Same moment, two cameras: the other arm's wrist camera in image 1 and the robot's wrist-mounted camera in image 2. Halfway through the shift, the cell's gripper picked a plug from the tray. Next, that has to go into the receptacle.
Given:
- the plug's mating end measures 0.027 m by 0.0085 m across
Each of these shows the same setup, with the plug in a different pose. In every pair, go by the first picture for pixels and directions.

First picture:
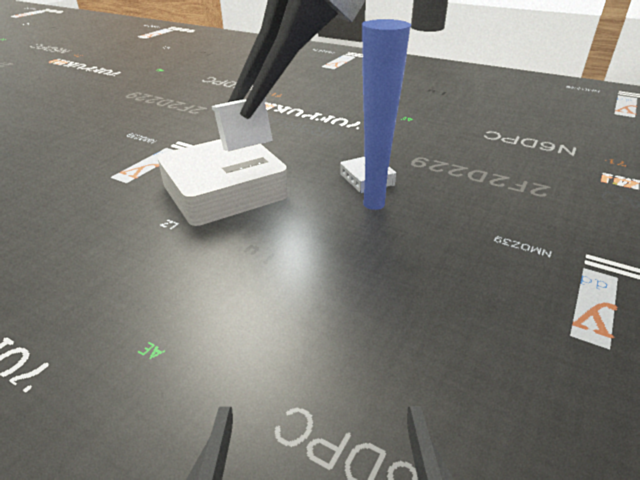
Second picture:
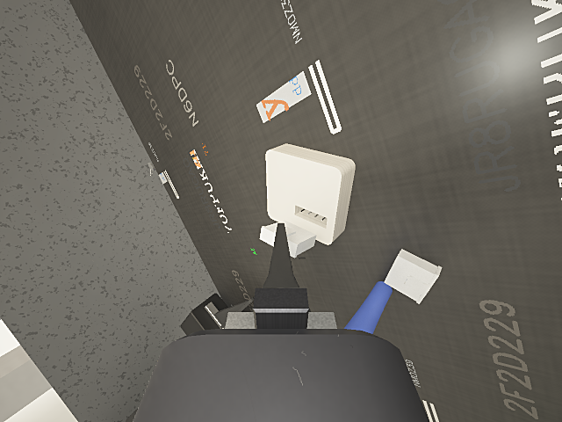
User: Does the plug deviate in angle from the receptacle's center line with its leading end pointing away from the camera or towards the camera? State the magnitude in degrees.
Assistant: towards, 15 degrees
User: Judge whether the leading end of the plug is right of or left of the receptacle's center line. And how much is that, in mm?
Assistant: right, 2.8 mm
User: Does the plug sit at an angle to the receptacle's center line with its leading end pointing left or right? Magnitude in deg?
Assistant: right, 6 degrees
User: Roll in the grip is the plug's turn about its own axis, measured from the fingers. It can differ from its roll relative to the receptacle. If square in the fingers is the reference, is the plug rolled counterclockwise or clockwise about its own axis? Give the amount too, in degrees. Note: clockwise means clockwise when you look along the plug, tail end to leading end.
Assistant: 0 degrees
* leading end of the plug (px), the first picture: [248, 145]

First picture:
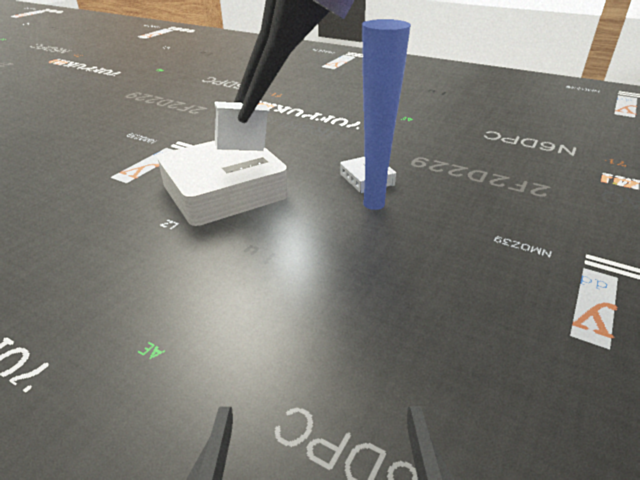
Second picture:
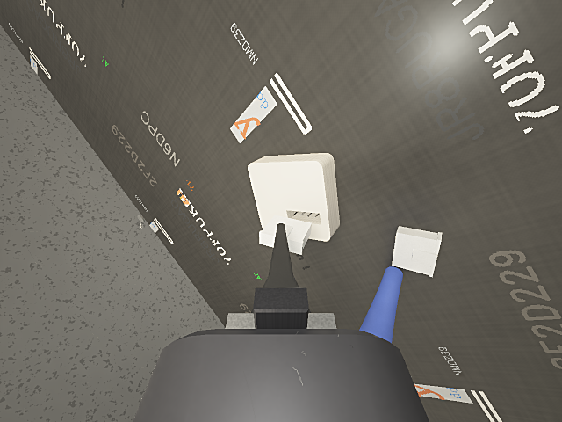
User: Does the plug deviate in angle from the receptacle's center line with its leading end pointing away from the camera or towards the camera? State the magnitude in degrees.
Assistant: towards, 3 degrees
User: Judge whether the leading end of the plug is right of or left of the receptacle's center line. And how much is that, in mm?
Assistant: left, 2.3 mm
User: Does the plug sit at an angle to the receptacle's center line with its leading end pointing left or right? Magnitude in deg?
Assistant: left, 10 degrees
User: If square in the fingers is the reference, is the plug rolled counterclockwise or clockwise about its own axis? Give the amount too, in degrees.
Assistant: 0 degrees
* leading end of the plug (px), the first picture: [239, 148]

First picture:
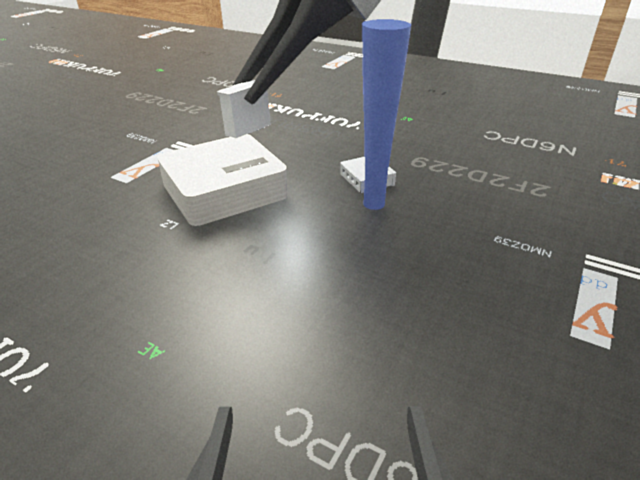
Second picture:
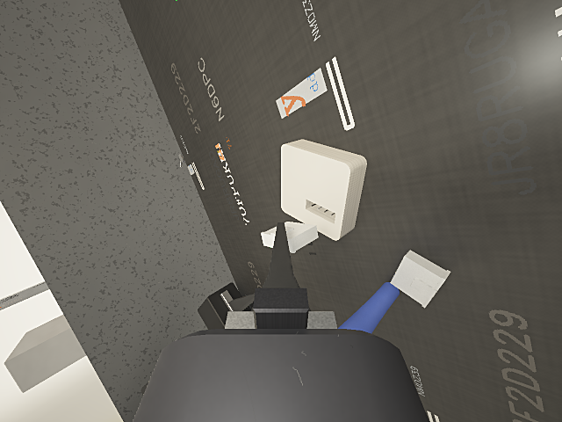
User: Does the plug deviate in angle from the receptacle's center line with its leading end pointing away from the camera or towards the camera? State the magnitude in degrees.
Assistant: towards, 4 degrees
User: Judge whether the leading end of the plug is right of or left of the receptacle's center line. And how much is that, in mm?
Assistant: right, 4.1 mm
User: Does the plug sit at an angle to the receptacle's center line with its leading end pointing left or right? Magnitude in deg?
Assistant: right, 1 degree
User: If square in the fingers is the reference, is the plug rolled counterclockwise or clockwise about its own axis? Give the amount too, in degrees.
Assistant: counterclockwise, 20 degrees
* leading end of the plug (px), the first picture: [248, 130]

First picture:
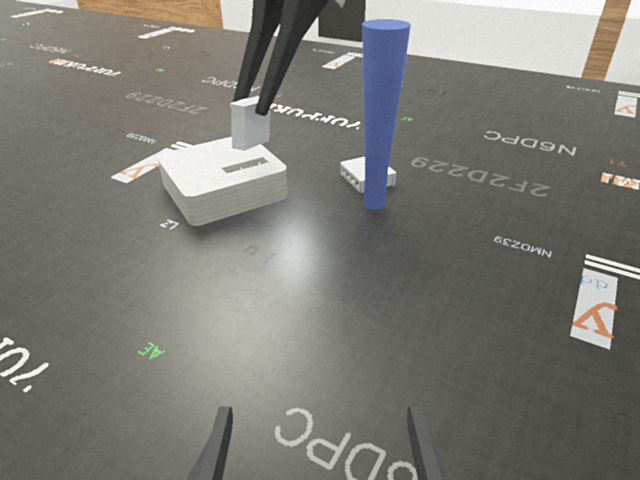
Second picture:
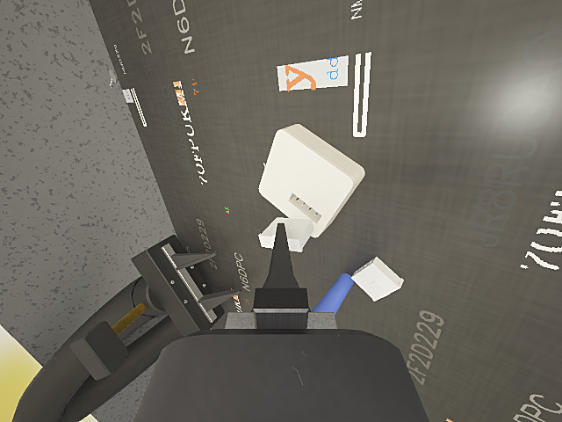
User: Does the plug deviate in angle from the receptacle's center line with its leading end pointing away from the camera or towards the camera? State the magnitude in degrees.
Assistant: towards, 9 degrees
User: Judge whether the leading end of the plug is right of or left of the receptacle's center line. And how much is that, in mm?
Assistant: right, 4.5 mm
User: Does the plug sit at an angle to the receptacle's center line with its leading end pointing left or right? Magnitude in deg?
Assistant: left, 7 degrees
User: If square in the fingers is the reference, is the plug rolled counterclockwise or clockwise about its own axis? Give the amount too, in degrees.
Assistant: counterclockwise, 13 degrees
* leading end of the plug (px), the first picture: [250, 144]

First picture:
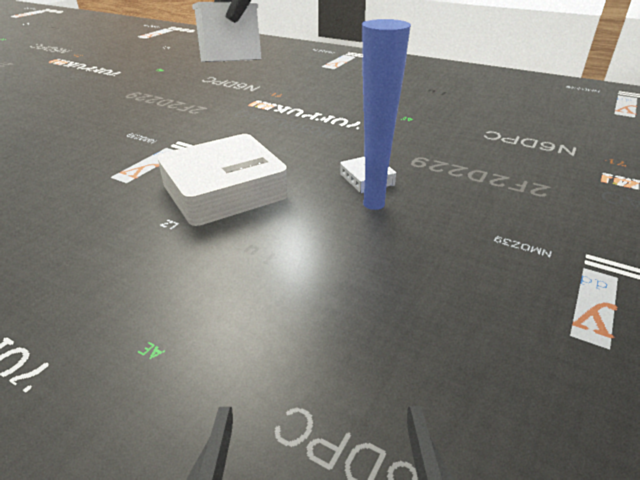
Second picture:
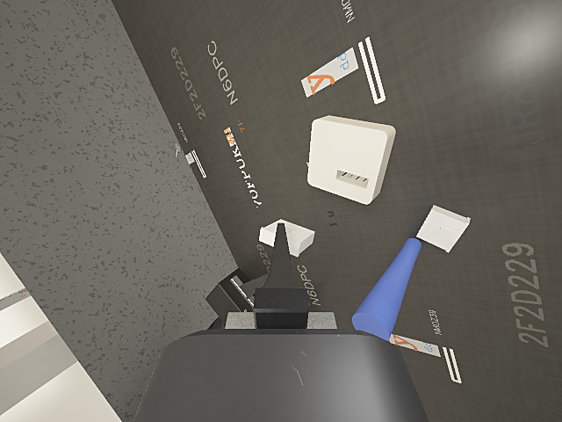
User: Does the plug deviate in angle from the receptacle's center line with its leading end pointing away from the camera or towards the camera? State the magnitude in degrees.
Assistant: towards, 16 degrees
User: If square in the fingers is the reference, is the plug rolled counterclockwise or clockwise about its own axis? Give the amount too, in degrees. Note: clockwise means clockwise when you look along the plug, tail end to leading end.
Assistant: clockwise, 1 degree
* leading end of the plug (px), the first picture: [231, 60]
